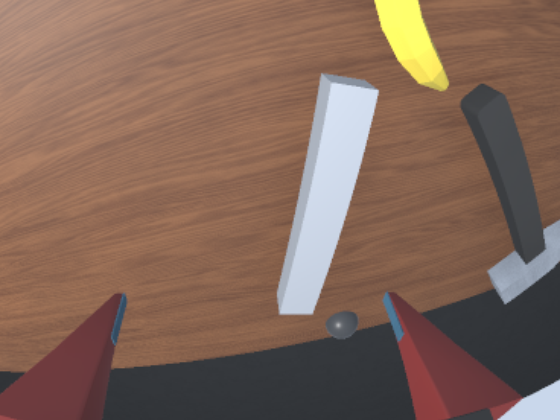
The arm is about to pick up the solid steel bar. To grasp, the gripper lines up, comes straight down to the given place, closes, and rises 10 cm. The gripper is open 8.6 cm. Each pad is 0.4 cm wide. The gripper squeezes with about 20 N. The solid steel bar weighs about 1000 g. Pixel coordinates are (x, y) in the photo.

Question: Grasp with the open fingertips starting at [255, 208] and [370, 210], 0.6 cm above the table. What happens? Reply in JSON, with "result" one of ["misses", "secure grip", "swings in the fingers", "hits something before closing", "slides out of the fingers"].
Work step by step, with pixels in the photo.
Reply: Way in: clear.
The fingers overlap it by 1.8 cm from their tips.
Width at the pads: 2.8 cm
Once gripped, the pads press on it head-on.
Weight: about 1000 g
Center of mass: [319, 214], 0.1 cm horizontally from the middle of where it's gripped
The pads can hold that.
Answer: {"result": "secure grip"}
